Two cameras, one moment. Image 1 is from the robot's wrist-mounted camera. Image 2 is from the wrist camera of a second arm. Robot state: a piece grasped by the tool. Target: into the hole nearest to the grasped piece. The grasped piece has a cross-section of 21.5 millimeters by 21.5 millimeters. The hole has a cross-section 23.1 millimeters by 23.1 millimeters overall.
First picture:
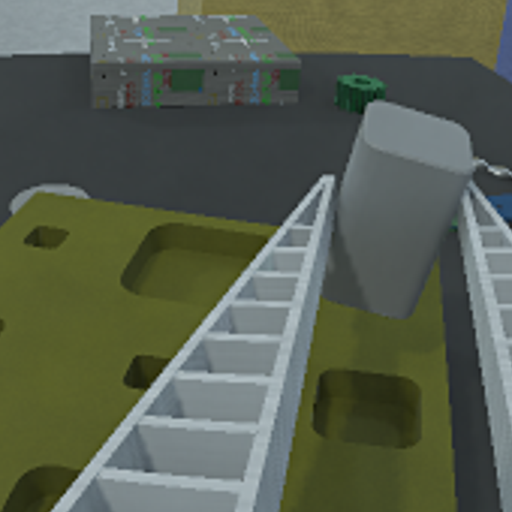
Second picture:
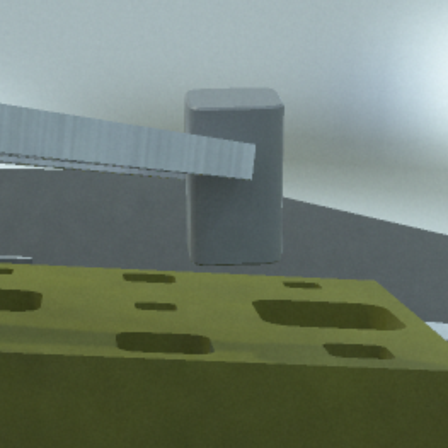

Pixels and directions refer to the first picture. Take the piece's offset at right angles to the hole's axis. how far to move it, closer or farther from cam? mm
closer, 15.3 mm
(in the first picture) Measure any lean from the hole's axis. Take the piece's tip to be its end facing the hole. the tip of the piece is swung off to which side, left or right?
left
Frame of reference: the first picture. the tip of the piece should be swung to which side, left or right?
right
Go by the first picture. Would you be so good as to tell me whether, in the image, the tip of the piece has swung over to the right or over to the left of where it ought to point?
It has swung 10° over to the left.
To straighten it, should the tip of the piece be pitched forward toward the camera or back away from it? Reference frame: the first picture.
The tip should be pitched forward toward the camera.
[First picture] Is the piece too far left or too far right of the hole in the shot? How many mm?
Left, 4.9 mm
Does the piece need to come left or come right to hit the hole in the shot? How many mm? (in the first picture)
Right, 4.9 mm
